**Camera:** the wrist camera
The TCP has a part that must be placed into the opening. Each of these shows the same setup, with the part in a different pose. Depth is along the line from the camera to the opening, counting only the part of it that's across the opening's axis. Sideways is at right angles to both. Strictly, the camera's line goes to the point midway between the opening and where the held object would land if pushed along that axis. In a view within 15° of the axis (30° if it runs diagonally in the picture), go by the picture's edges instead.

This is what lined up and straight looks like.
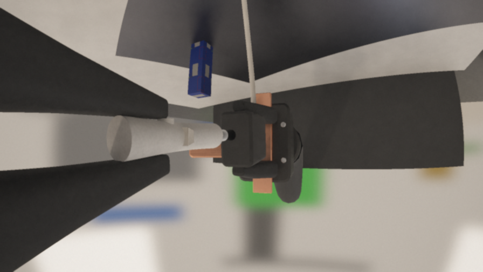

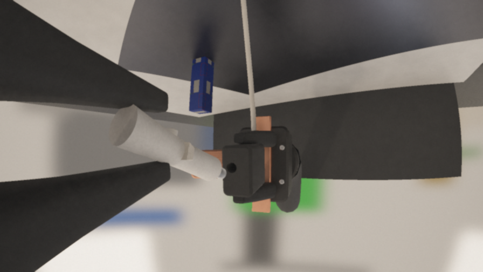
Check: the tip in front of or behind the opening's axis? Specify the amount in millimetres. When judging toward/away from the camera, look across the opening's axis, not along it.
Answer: 1.9 mm in front

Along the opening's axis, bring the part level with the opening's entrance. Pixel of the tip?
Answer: (234, 168)

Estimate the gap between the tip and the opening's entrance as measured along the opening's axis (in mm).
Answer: 20.0

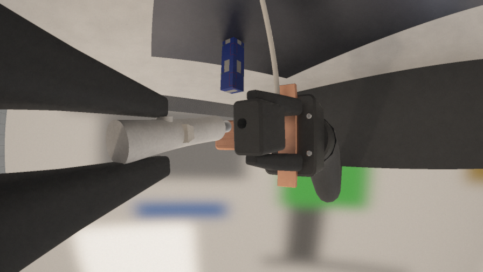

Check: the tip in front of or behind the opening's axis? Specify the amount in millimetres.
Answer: 0.2 mm behind

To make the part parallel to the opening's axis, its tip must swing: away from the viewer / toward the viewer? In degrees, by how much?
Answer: 11° toward

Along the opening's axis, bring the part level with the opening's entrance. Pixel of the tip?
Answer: (241, 126)

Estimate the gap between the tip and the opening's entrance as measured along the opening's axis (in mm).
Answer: 14.5

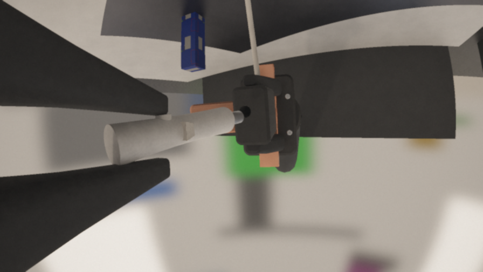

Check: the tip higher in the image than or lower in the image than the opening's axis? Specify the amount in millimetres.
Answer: 2.1 mm lower

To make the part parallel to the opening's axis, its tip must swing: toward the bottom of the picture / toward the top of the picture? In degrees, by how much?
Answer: 2° down

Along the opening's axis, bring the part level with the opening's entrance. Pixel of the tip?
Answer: (243, 115)

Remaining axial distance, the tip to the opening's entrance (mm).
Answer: Hard to tell when looking along the axis: probably 5 to 17 mm. A side view would settle it.

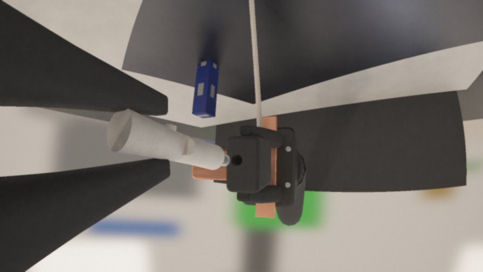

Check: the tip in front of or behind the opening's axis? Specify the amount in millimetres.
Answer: 2.7 mm behind

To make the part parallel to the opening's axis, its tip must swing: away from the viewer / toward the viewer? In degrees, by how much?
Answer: 1° away

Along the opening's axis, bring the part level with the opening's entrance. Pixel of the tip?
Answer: (232, 159)

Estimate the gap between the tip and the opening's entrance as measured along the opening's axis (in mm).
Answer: 10.5

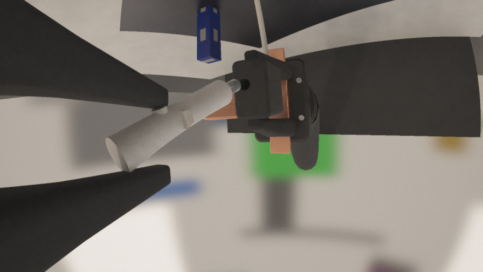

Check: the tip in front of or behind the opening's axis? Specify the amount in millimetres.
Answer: 0.3 mm behind

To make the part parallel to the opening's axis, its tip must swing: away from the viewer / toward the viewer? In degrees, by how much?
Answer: 4° away

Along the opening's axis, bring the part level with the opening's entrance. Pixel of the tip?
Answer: (243, 86)

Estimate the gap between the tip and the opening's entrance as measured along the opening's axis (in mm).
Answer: 9.9

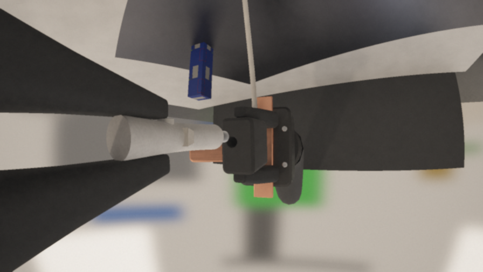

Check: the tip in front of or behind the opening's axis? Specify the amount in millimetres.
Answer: 0.5 mm behind

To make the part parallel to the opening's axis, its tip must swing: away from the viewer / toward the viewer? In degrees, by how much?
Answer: 1° away

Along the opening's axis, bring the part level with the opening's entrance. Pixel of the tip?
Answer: (230, 136)

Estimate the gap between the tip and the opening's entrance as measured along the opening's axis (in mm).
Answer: 9.3

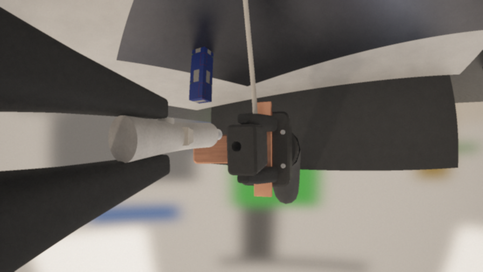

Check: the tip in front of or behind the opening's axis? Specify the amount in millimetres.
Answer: 2.7 mm behind

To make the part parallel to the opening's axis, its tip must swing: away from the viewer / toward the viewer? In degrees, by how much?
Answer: 3° toward

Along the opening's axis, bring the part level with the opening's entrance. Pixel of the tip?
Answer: (230, 134)

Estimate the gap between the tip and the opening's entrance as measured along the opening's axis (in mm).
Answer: 20.9
